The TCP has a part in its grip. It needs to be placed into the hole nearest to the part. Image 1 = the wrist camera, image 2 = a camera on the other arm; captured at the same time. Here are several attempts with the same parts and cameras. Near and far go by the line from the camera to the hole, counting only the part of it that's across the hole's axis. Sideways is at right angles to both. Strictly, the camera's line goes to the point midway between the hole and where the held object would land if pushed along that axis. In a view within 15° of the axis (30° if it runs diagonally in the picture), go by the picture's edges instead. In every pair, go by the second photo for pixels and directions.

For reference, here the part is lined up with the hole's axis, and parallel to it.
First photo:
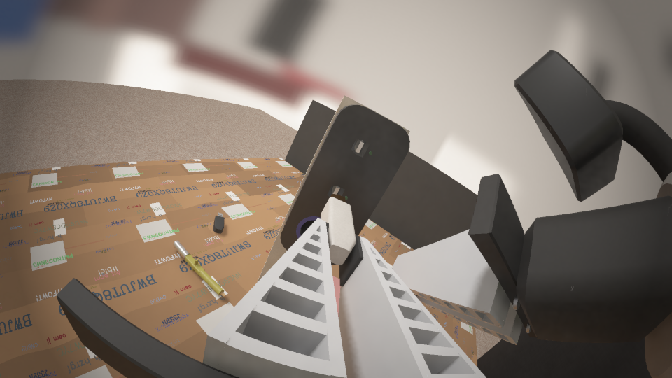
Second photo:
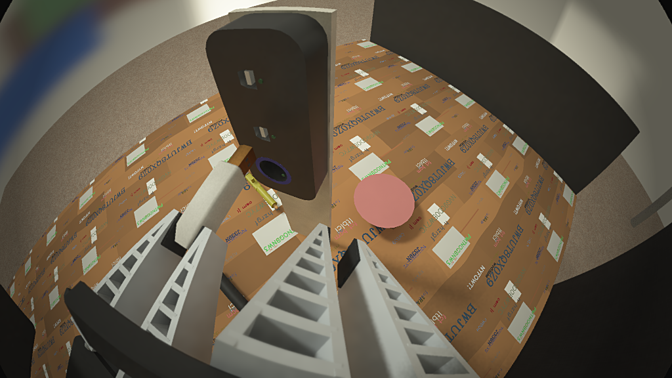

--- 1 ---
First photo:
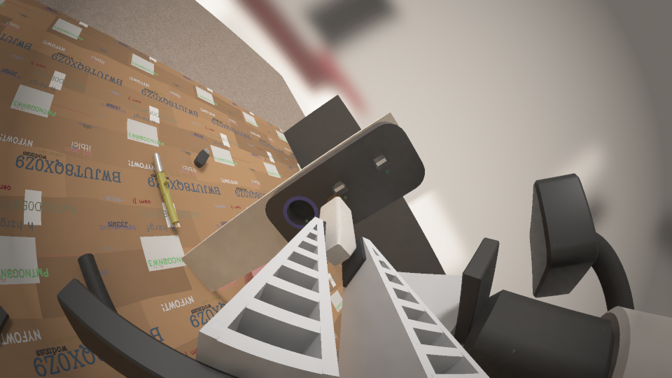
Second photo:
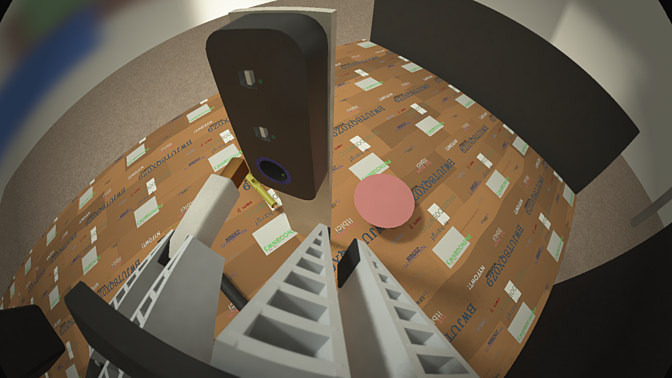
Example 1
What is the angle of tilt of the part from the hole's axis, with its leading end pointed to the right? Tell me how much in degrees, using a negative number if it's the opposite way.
-1
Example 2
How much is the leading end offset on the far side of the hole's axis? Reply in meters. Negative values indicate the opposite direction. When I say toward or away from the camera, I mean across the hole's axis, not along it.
0.0012
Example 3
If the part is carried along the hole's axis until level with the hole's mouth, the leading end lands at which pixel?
(261, 135)

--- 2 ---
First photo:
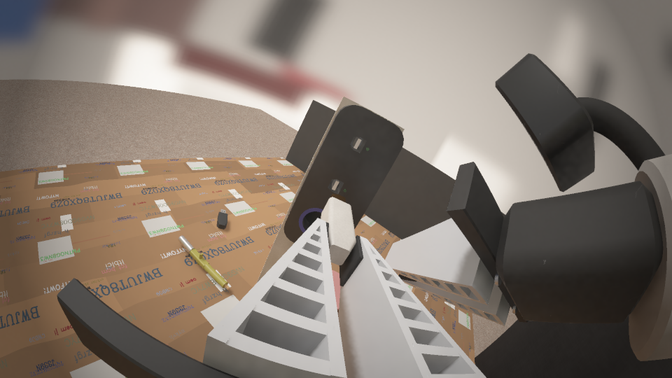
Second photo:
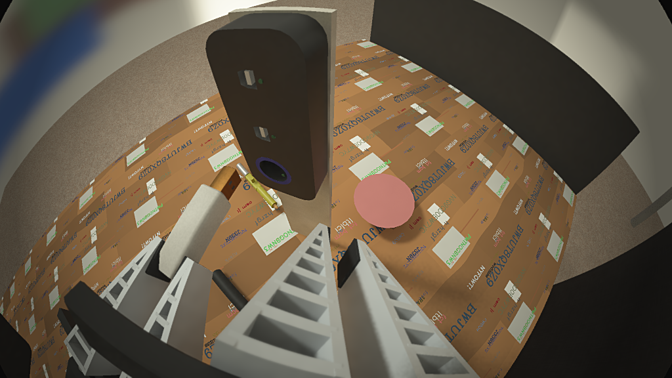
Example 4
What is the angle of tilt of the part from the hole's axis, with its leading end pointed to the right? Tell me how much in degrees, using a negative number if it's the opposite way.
0
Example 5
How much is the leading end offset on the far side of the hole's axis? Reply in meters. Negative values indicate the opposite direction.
-0.0002
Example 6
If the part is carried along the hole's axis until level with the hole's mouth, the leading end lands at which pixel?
(261, 133)

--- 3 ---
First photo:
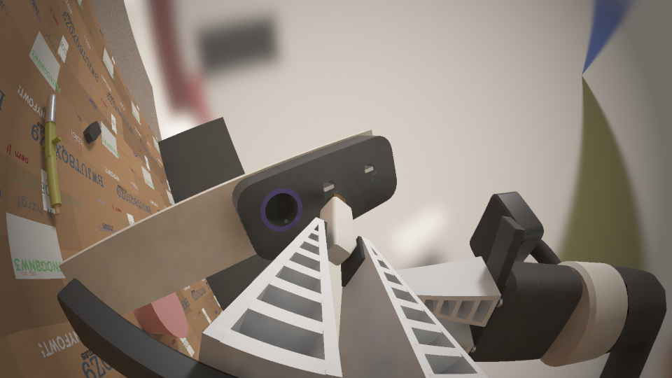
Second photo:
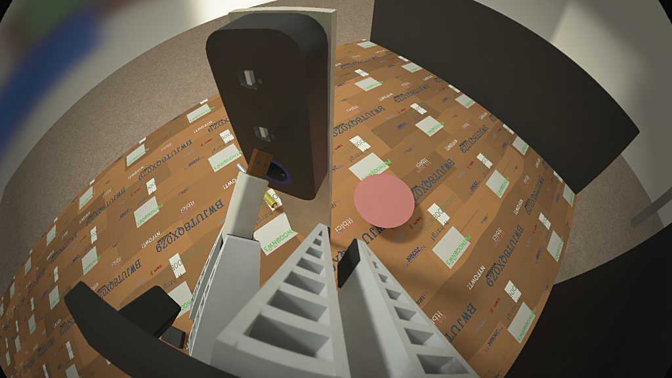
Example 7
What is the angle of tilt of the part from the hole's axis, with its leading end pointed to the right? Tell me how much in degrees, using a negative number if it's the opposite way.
-17
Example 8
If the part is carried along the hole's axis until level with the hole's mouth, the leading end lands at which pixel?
(271, 139)
